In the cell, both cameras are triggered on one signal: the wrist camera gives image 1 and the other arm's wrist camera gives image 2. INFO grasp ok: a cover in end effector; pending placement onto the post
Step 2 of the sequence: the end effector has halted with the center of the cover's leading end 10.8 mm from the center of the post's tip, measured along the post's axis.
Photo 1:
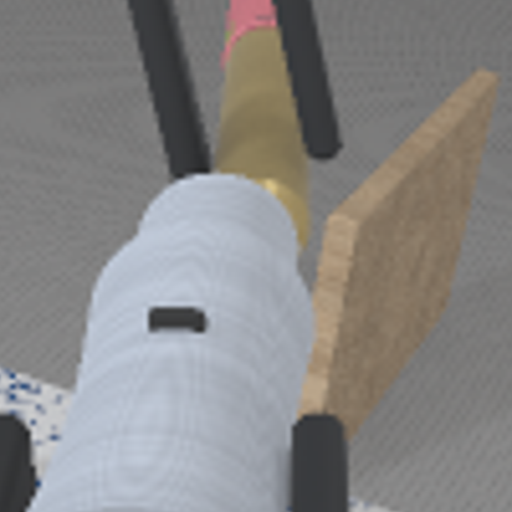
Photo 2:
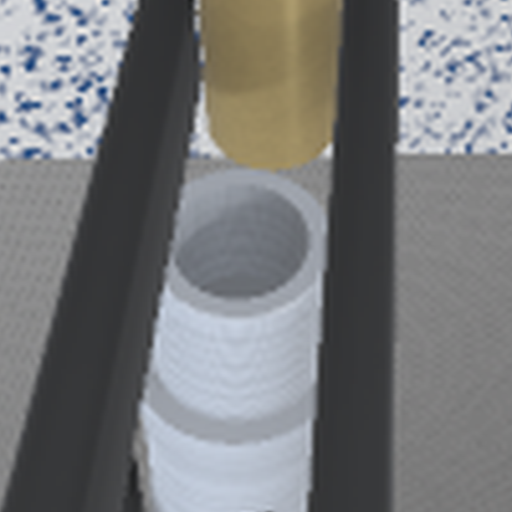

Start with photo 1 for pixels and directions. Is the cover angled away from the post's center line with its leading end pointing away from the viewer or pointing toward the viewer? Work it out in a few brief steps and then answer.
If it were straight, the cover would be seen about 28° from end-on
It's seen about 26° from end-on
Its tail end leans 28 - 26 = 2° toward the viewer, so its leading end points away from the viewer
So: Away
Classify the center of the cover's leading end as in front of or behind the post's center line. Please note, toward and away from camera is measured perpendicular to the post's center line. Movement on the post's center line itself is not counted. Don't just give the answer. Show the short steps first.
Photo 1: leading end at x=218, y=246, post at x=258, y=233
Photo 2: leading end at x=240, y=240, post at x=274, y=128
Let g be the gap along the axis, d the offset away from photo 1's camera, and s the offset to the right in photo 1
s ≈ -4.3 mm
In photo 1 it looks 1.6 mm out along the axis: 0.46 g + 0.89 d + 0.02 s = 1.6
In photo 2 it looks 10.1 mm out along the axis: 0.61 g - 0.77 d - 0.17 s = 10.1
Solving: g = 10.7 mm, d = -3.7 mm
So: In front
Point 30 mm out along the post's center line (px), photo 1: x=250, y=374
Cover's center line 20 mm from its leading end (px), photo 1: x=200, y=337
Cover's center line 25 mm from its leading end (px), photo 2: x=238, y=383
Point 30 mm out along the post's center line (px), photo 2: x=278, y=305
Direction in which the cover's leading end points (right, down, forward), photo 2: [0.09, -0.73, -0.68]
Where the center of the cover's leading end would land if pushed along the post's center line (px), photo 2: x=236, y=170
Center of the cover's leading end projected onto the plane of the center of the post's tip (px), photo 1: x=223, y=201
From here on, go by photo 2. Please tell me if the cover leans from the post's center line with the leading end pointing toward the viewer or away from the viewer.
Away
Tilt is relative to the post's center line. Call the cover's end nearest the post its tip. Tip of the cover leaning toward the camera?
No
